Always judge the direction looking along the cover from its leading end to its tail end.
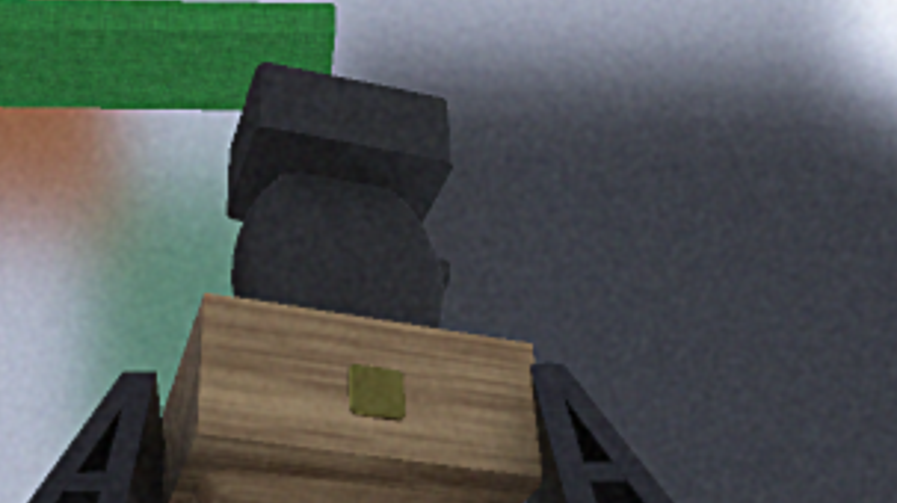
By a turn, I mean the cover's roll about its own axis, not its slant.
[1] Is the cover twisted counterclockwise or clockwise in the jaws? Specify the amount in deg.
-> counterclockwise, 17°

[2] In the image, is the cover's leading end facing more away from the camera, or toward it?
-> away
